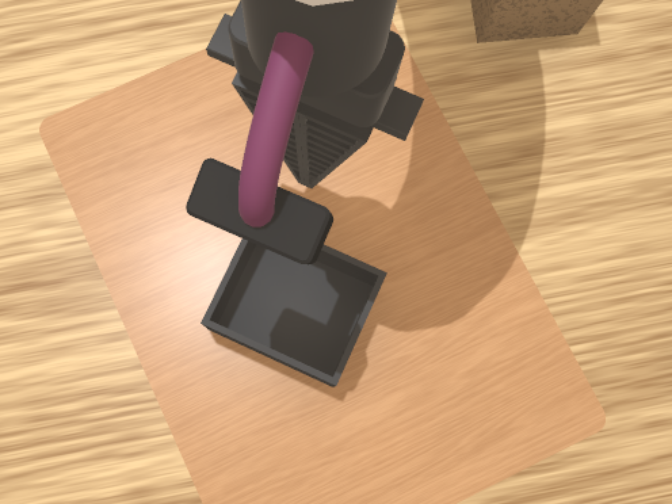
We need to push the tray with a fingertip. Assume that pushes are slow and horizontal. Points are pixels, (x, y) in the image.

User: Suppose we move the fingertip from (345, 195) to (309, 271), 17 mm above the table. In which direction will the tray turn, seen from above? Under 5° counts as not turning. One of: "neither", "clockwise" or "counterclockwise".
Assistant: neither
